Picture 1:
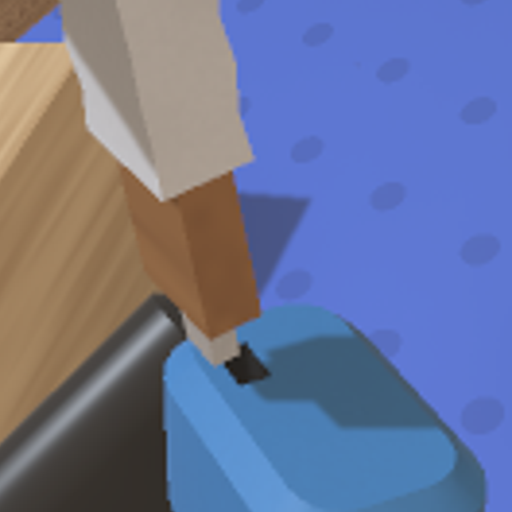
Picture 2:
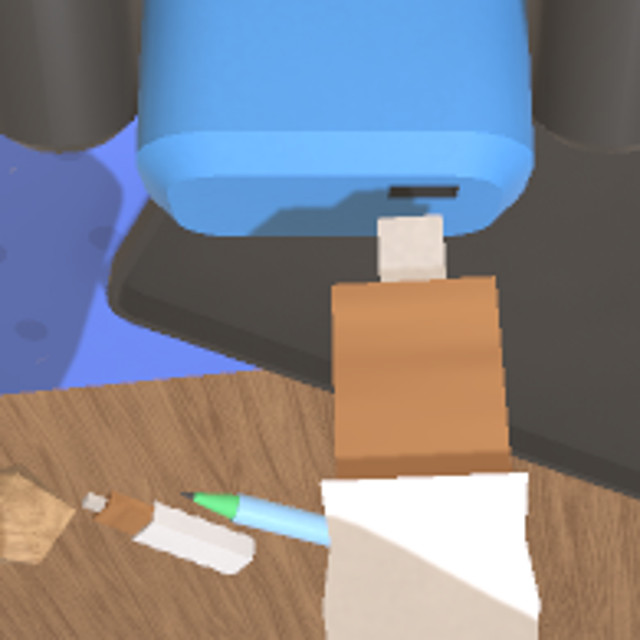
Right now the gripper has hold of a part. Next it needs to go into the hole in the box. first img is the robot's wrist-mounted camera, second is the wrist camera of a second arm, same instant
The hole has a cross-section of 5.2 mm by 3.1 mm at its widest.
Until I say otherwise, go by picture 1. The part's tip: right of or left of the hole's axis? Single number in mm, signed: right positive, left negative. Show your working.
Tip at [213, 347], hole at [242, 363]
Gap along the axis ≈ 3.6 mm
Pushed straight in, it lands at [214, 381]
Its miss has a component of 28.1 px left
Scale that way ≈ 12.07 px/mm
Offset = 28.1 / 12.07 = 2.3 mm
Answer: -2.3
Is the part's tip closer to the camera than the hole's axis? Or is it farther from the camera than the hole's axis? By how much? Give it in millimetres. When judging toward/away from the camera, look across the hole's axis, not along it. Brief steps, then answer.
Picture 1: tip at [213, 347], hole at [242, 363]
Picture 2: tip at [410, 224], hole at [423, 192]
Let g be the gap along the axis, d the offset away from picture 1's camera, and s the offset to the right in picture 1
s ≈ -2.3 mm
In picture 1 it looks 1.3 mm out along the axis: 0.79 g + 0.61 d + 0.01 s = 1.3
In picture 2 it looks -1.0 mm across the axis (right is positive): 0.88 d - 0.48 s = -1.0
Solving: g = 3.5 mm, d = -2.4 mm
Answer: closer, 2.4 mm
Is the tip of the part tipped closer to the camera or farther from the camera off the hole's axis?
farther
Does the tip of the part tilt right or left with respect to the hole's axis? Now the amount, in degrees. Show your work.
Tip at [213, 347]
30 mm back along its center line: [141, 26]
If it were straight, that would be at [207, 11]
The difference has a component of 66.4 px left
At about 14.0 px/mm, that's 66.4 / 14.0 = 4.7 mm
Its rear end leans asin(4.7 / 30) = 9° that way, so its tip points right
Answer: right, 9°
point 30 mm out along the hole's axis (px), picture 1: [240, 40]
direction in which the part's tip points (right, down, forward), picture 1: [0.20, 0.83, 0.52]
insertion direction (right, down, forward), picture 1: [0.04, 0.87, 0.49]
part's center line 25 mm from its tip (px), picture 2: [428, 573]
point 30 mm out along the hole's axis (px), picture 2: [431, 606]
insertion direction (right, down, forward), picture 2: [0.00, -0.96, 0.28]
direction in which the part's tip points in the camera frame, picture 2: [-0.02, -0.90, 0.44]
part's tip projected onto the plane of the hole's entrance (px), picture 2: [409, 177]
